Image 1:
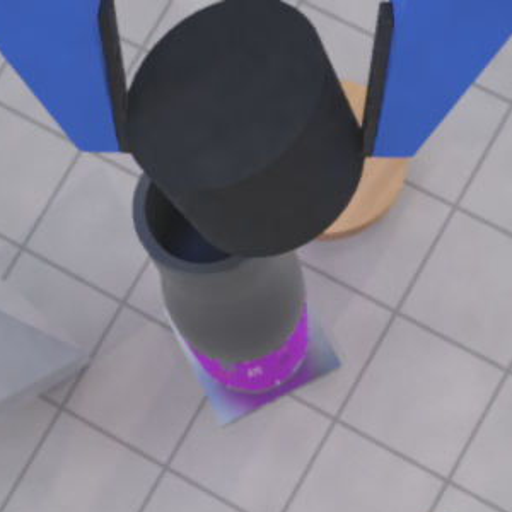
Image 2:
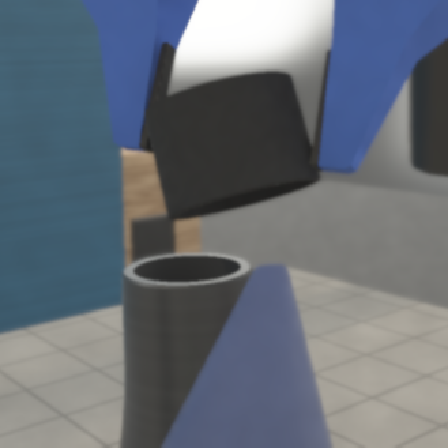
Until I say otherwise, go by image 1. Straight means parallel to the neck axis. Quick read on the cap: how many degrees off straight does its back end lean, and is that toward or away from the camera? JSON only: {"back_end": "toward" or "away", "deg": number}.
{"back_end": "away", "deg": 13}

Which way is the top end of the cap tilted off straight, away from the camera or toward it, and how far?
Away from the camera, 13 degrees

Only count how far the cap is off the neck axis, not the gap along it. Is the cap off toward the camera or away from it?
toward

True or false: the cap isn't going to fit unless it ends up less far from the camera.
False

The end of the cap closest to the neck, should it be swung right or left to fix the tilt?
It should be swung left.

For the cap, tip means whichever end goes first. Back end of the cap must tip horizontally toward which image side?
Right

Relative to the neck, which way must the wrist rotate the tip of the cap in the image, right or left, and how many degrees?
Left, 15 degrees

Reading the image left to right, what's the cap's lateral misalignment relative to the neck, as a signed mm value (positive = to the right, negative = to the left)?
+11.6 mm

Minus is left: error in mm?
11.6 mm
